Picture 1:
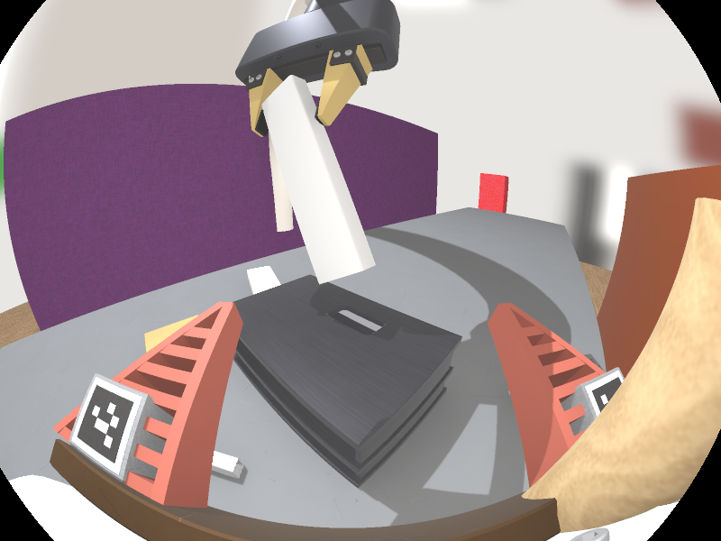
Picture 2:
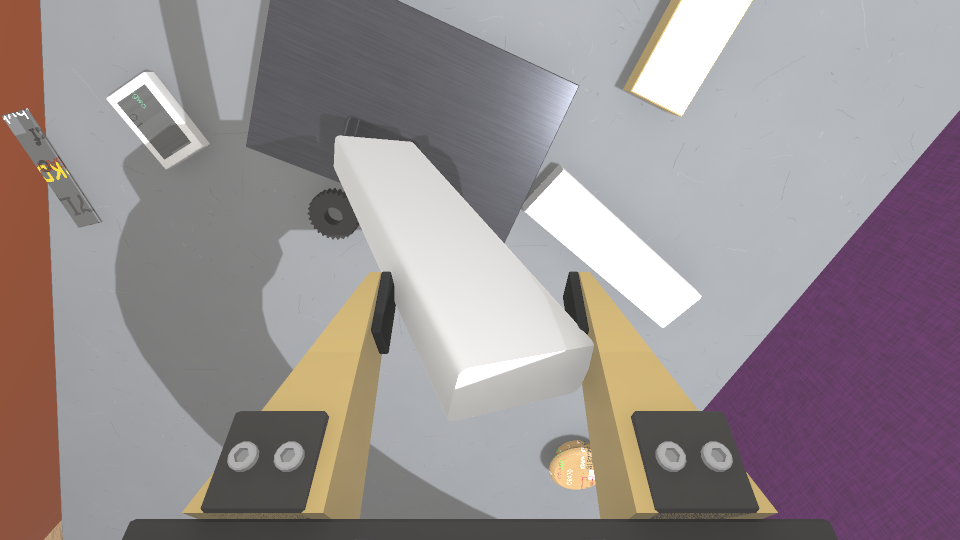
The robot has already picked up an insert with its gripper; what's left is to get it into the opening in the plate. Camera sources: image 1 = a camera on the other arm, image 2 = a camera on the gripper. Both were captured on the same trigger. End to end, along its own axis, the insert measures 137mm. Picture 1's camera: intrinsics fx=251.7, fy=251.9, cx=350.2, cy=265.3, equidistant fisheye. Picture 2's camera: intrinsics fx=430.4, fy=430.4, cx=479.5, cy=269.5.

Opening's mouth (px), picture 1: [354, 317]
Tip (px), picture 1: [346, 275]
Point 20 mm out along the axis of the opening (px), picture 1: [354, 289]
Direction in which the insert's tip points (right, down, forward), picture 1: [0.34, 0.94, 0.02]
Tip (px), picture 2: [375, 156]
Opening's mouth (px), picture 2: [379, 147]
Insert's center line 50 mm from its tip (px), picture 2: [408, 205]
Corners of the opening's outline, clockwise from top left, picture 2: [348, 115], [419, 145], [408, 177], [339, 149]
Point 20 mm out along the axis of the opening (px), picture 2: [370, 155]
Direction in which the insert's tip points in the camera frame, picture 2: [-0.42, -0.55, 0.72]
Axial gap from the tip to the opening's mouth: 29.9 mm
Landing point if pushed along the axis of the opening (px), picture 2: [387, 143]
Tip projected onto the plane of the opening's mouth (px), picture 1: [347, 317]
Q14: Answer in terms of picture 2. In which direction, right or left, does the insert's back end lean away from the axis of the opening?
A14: Right
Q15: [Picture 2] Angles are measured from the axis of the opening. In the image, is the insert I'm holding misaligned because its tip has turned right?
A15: No
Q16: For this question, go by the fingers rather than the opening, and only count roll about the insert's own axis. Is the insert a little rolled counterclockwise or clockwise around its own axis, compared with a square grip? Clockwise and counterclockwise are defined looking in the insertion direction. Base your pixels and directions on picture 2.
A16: Clockwise
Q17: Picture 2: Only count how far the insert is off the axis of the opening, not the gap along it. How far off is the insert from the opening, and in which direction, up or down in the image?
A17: 1.8 mm up
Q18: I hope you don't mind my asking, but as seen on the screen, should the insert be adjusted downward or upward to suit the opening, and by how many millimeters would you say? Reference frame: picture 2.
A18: Downward, 1.8 mm
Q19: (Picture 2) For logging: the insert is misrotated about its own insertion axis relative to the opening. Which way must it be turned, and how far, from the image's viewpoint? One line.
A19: clockwise 11 degrees
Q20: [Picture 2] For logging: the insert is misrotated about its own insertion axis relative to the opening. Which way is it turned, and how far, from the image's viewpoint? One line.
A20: counterclockwise 11 degrees
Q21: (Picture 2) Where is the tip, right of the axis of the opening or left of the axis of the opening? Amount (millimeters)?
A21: Right, 4.5 mm
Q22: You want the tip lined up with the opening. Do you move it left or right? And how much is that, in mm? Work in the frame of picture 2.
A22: Left, 4.5 mm
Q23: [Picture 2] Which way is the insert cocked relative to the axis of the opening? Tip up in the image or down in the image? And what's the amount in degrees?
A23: Up, 10 degrees
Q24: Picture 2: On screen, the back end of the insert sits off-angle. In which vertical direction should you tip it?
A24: Up
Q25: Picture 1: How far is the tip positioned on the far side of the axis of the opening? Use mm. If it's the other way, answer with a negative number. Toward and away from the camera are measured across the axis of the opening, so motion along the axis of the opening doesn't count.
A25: 0.0
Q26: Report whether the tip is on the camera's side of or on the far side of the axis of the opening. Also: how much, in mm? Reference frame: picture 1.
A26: 0.0 mm
